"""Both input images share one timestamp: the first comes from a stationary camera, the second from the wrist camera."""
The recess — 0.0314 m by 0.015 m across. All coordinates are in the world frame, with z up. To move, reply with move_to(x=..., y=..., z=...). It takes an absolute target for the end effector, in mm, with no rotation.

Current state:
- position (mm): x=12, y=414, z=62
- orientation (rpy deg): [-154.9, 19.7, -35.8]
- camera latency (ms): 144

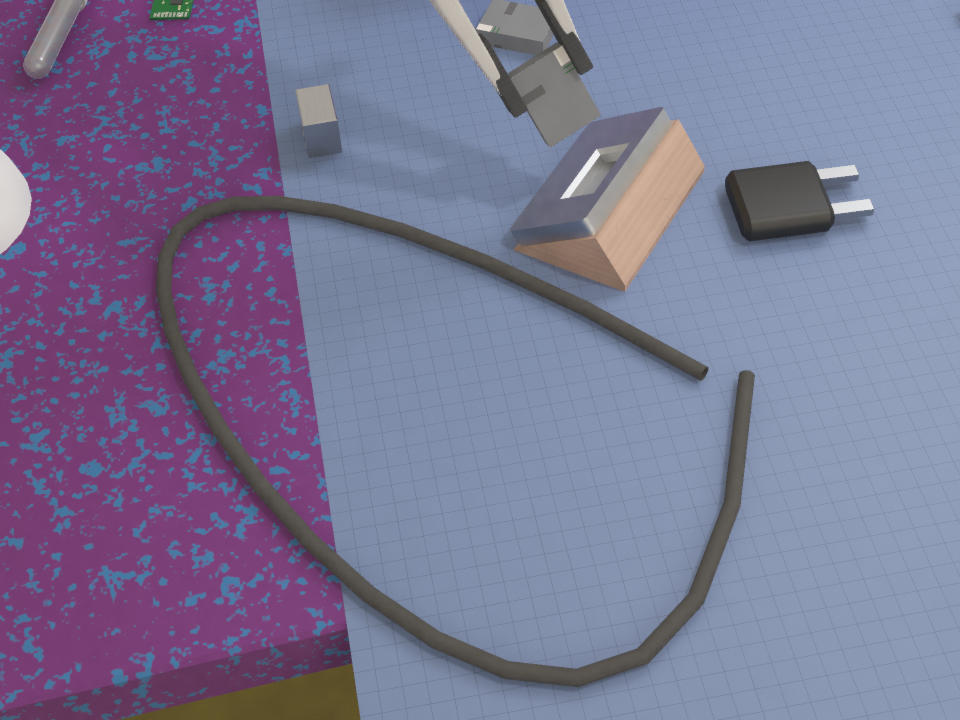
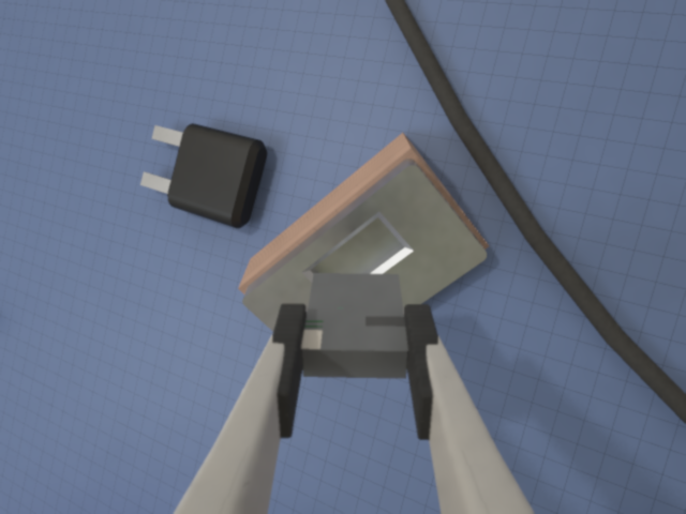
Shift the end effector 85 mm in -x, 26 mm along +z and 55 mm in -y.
move_to(x=-73, y=359, z=88)
